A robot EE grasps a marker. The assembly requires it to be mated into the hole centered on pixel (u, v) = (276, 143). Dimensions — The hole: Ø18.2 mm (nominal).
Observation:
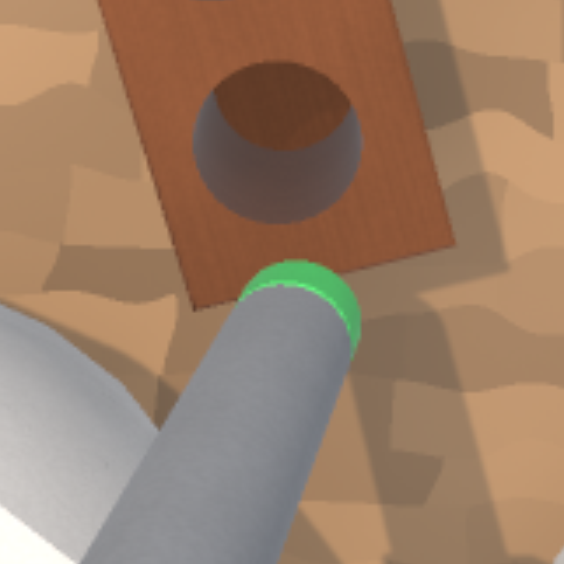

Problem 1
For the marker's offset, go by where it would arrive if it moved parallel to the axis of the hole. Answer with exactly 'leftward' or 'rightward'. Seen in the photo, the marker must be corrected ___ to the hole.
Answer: leftward
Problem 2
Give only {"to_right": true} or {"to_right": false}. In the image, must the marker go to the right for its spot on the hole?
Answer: {"to_right": false}
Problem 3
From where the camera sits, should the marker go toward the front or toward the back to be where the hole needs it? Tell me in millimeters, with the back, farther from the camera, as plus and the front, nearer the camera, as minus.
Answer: -16.6 mm
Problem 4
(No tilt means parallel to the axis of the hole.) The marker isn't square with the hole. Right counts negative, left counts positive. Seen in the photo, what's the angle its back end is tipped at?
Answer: 8.6°
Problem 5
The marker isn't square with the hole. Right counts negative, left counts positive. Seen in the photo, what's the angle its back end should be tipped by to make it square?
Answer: -8.6°
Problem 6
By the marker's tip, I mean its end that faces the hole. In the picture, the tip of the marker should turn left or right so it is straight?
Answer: left
